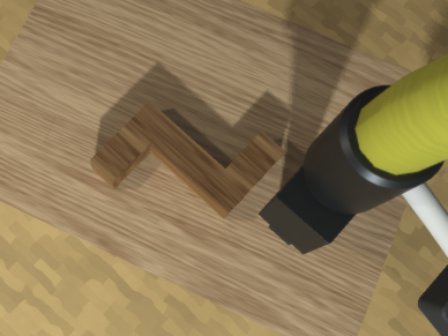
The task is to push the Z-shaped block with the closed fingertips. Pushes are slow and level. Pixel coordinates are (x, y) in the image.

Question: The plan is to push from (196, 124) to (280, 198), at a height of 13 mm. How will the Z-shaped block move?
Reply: It slides, and turns clockwise by about 15° (seen from above).
